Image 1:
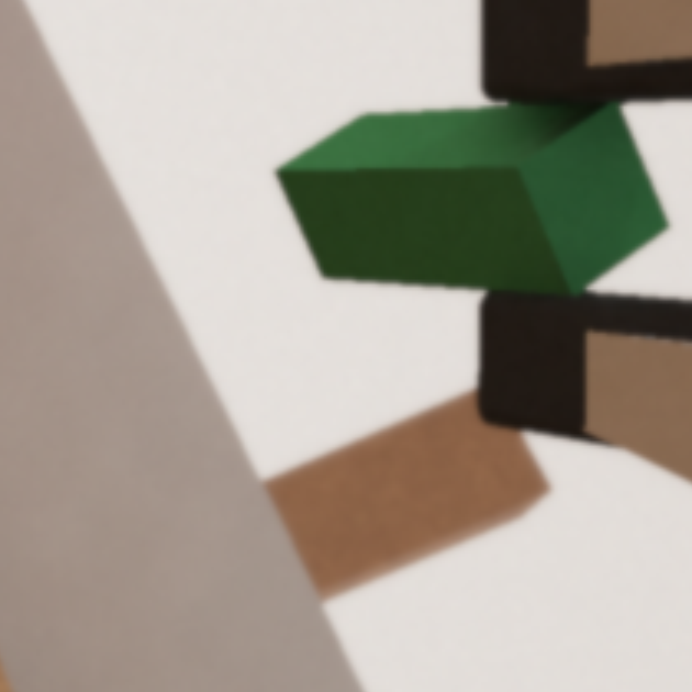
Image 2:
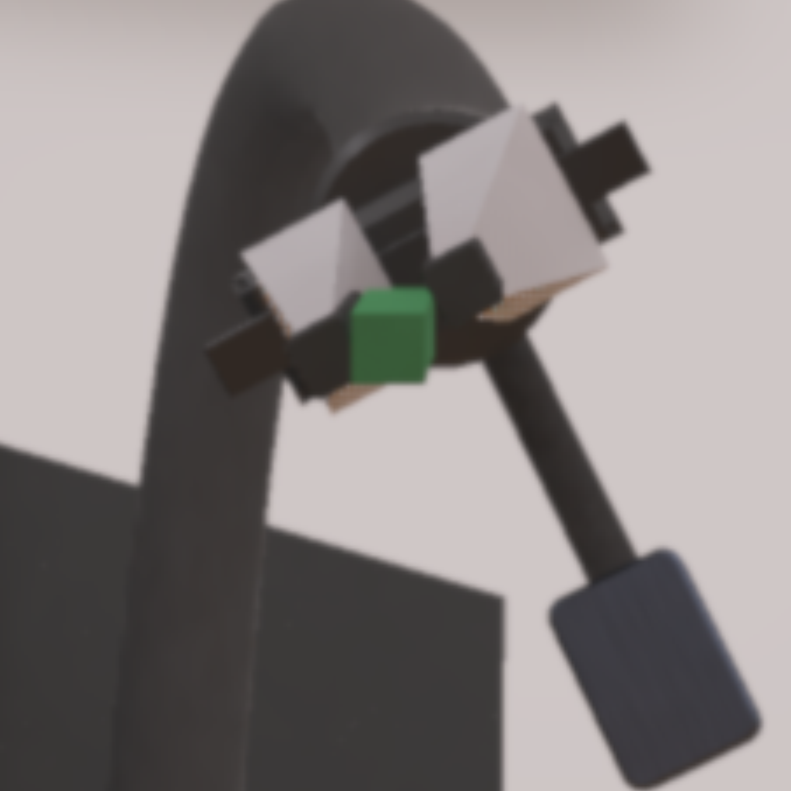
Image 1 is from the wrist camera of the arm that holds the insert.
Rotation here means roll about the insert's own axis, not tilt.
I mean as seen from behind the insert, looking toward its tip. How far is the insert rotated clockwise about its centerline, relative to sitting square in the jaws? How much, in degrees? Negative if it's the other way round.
-29

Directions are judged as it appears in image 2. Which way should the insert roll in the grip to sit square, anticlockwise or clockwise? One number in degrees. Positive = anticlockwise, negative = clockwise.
29

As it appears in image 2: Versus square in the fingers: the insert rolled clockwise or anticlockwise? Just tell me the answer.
Clockwise

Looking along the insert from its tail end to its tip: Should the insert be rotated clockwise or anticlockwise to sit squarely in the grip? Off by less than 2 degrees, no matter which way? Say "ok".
Clockwise
